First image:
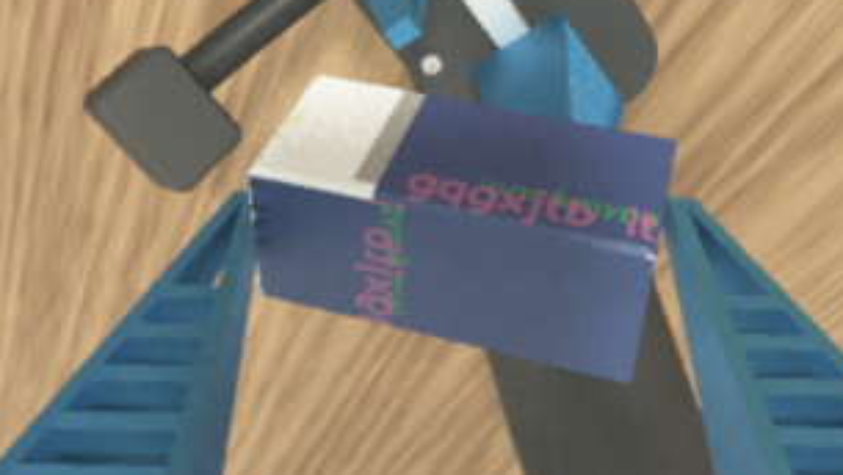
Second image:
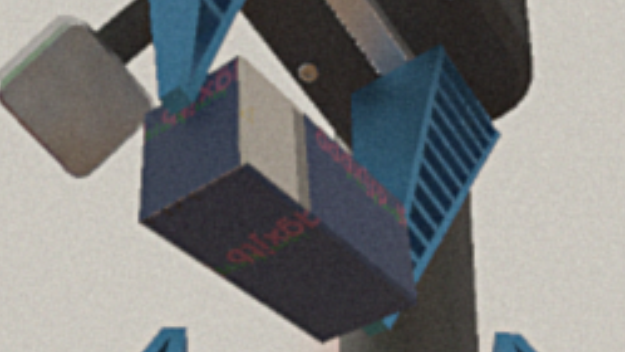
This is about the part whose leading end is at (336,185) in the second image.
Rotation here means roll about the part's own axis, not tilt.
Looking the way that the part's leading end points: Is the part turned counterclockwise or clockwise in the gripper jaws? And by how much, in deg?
Clockwise, 17°
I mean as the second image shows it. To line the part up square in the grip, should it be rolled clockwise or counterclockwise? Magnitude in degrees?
Clockwise, 17°
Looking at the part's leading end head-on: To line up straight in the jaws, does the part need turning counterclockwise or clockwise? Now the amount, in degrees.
Clockwise, 17°
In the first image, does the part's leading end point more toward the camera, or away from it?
Away
